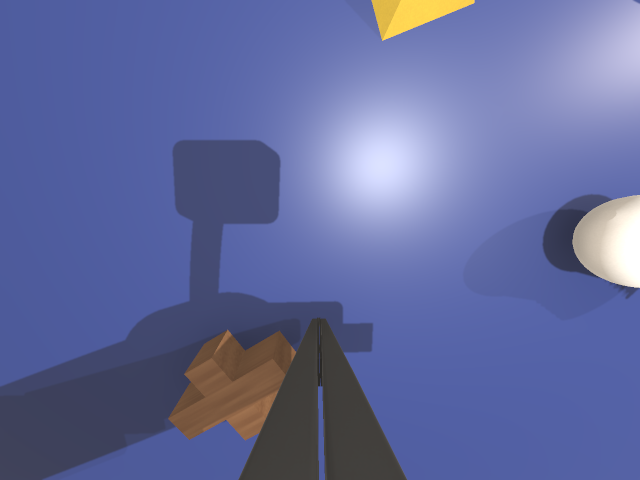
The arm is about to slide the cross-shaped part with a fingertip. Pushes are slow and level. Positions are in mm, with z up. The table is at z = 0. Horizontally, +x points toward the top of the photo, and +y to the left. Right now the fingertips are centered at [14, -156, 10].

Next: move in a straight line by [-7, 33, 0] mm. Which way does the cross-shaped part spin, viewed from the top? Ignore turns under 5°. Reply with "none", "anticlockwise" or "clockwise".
anticlockwise

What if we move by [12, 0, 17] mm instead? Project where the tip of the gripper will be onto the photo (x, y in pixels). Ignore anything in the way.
[318, 327]

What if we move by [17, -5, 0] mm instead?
[328, 303]
